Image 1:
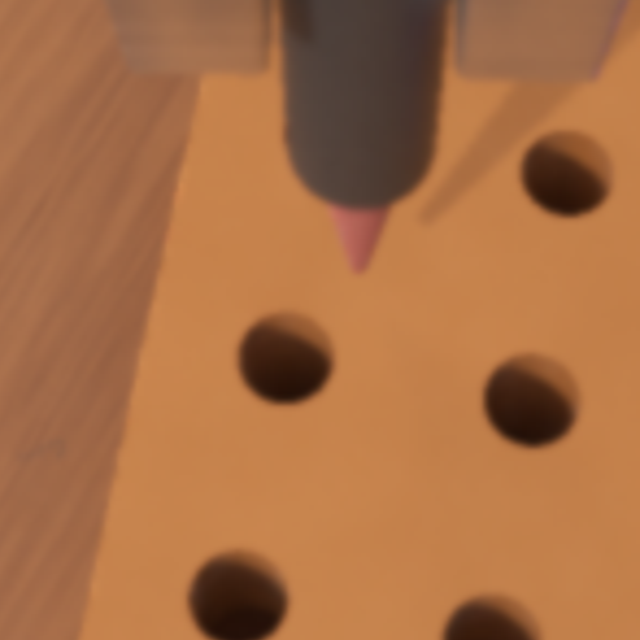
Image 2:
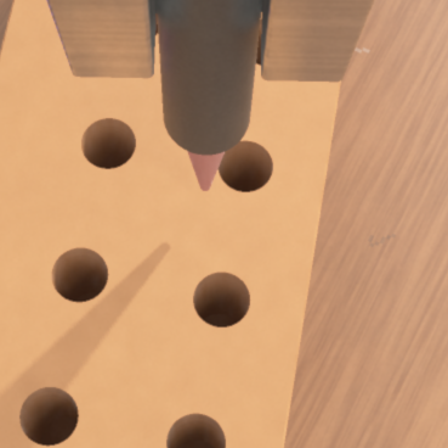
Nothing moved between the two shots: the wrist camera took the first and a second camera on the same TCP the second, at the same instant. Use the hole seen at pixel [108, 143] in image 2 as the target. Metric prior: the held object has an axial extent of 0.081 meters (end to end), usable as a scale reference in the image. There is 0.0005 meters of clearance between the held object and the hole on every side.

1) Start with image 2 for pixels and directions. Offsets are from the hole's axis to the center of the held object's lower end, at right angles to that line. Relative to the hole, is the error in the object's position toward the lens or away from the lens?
Toward the lens
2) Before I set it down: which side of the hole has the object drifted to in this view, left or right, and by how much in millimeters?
Right, 14.0 millimeters
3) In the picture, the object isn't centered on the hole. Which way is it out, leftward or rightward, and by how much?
Rightward, 14.0 mm
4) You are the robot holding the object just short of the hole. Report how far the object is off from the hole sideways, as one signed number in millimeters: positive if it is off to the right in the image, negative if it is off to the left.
+14.0 mm
